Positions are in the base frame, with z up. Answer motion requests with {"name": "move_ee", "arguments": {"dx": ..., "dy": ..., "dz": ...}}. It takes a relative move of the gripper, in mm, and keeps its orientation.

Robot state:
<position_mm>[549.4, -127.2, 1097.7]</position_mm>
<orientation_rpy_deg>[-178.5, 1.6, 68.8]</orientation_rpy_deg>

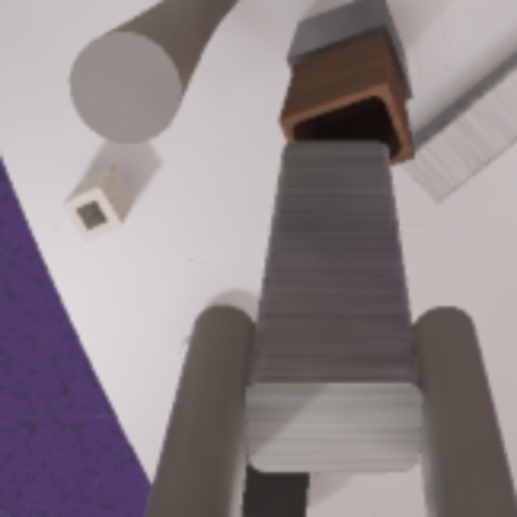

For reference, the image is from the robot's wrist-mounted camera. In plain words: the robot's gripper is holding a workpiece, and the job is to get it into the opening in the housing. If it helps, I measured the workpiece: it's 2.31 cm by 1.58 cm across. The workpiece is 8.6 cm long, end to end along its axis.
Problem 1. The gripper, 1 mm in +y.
{"name": "move_ee", "arguments": {"dx": 0.0, "dy": 1.0, "dz": 0.0}}
